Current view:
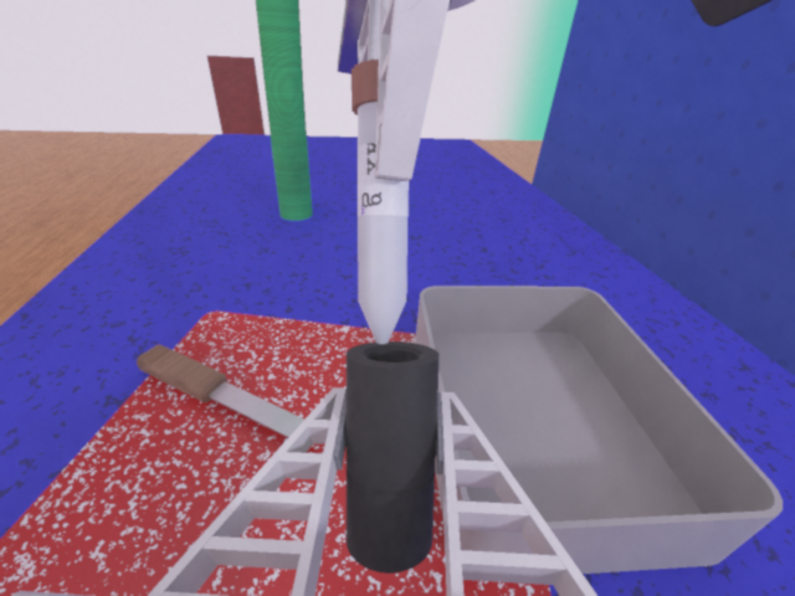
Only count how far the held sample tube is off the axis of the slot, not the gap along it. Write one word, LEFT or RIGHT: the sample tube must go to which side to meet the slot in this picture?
RIGHT
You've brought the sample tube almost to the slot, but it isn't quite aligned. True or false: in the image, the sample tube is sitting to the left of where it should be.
True
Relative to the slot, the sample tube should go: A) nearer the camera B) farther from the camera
A
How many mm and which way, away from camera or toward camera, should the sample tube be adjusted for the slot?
3.8 mm toward the camera.
